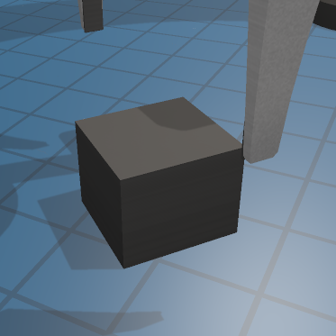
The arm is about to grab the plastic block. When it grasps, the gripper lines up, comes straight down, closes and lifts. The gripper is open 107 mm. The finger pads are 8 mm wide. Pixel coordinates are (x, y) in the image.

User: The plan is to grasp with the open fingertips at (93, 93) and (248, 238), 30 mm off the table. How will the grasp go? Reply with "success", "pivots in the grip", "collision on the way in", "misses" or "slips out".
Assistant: success
